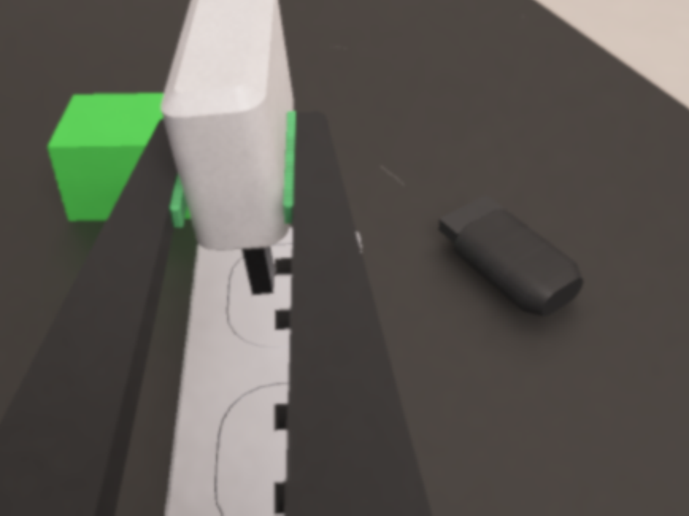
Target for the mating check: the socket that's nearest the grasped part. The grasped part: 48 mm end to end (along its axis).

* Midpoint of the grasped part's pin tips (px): x=266, y=242
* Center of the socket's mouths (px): x=285, y=454
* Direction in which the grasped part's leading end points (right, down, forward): [0.09, 0.81, 0.58]
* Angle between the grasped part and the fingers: 90°
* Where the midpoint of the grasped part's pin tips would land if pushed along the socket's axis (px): x=285, y=455
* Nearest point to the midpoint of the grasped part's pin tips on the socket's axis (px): x=266, y=242
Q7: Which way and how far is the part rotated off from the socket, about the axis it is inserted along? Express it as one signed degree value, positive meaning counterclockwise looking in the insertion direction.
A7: -2°
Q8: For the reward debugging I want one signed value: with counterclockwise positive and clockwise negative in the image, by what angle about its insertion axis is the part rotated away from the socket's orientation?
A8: -2°
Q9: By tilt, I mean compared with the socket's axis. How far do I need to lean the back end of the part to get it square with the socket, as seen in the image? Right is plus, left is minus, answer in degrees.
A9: 5°
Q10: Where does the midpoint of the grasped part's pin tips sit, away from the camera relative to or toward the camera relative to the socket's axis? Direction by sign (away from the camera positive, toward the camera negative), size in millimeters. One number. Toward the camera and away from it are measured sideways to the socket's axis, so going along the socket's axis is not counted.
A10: 0
